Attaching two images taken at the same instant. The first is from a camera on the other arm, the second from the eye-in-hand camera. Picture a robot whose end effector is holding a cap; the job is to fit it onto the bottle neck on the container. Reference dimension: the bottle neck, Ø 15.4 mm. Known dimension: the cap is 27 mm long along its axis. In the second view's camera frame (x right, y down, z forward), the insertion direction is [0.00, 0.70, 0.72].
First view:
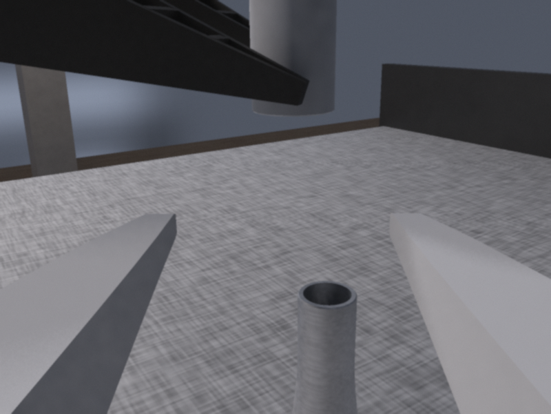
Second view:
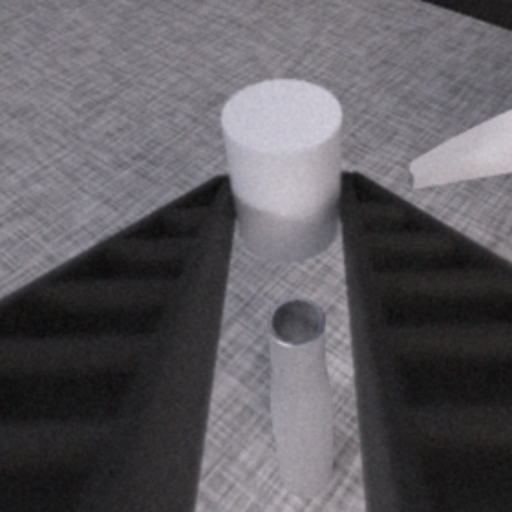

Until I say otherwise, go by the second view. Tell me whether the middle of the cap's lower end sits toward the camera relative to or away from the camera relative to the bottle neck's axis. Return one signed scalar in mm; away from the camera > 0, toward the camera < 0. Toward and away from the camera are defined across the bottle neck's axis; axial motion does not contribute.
-8.9
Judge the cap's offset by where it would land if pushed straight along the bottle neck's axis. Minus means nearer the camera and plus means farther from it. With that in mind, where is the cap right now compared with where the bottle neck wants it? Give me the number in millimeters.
-8.9 mm
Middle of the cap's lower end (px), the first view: (293, 110)
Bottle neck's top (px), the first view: (327, 293)
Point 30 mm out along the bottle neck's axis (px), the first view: (329, 181)
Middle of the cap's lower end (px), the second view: (289, 224)
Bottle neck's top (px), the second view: (296, 320)
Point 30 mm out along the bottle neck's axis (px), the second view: (291, 245)
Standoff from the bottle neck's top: 47.0 mm
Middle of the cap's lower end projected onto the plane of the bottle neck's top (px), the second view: (297, 350)
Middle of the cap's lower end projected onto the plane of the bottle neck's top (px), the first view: (293, 290)
